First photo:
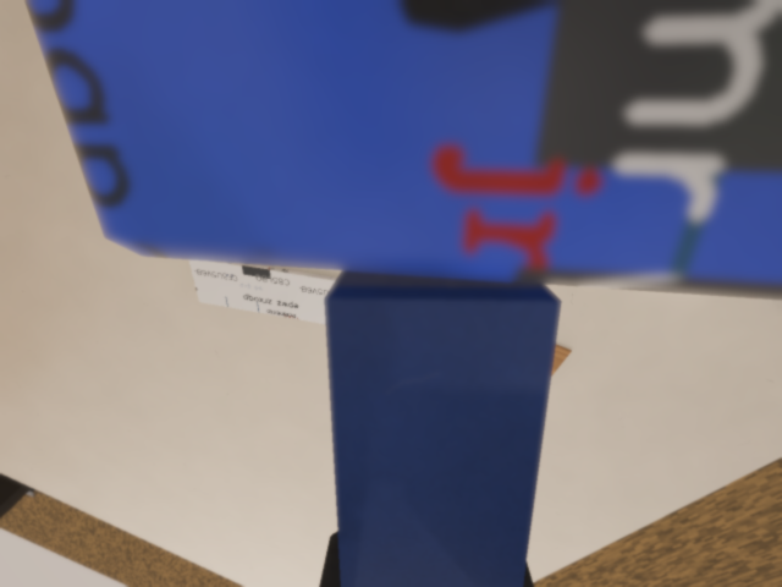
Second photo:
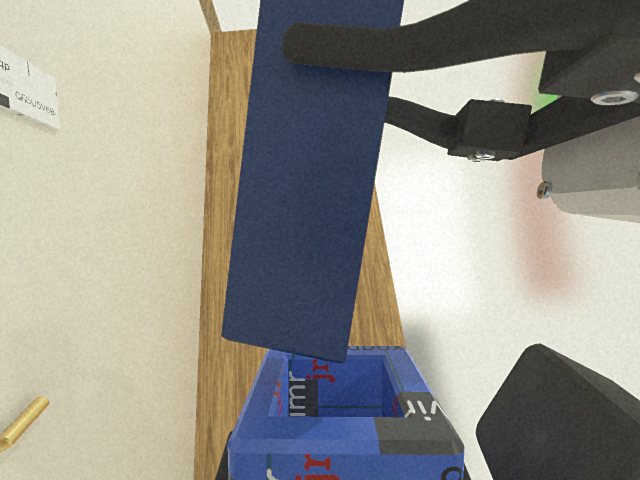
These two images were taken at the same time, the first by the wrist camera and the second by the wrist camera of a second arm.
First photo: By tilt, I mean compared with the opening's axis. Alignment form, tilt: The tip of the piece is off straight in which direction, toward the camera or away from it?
The tip is off straight by 8.6° away from the camera.
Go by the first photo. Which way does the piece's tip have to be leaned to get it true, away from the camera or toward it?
Toward
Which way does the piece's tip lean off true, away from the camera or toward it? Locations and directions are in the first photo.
Away
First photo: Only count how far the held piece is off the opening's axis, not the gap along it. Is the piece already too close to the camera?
No
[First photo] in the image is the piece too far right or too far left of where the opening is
too far left
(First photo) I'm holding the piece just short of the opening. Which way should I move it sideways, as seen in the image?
Right.
